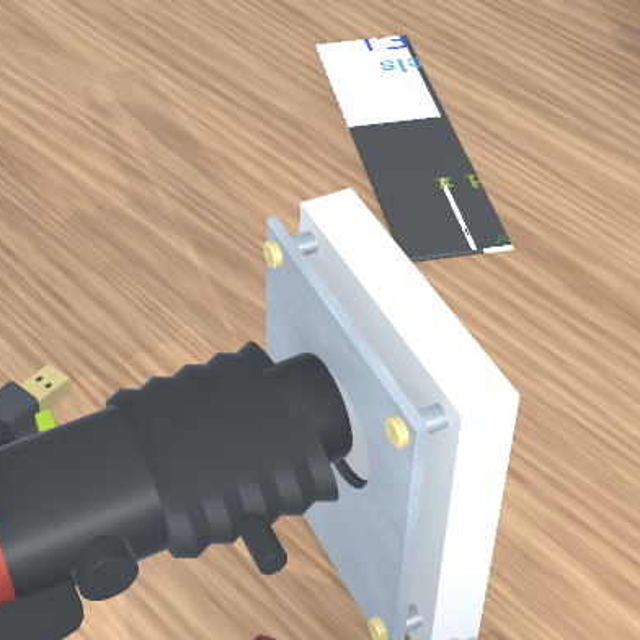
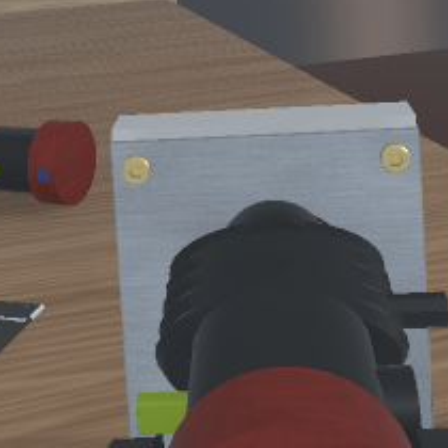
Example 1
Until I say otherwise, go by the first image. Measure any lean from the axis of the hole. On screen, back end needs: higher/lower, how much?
Higher, 2°

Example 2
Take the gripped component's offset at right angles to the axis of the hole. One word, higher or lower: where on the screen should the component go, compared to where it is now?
lower

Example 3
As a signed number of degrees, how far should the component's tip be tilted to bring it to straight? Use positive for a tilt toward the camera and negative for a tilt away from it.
-2°

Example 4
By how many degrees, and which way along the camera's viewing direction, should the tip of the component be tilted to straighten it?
2° away from the camera

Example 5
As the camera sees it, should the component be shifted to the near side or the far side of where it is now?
the far side
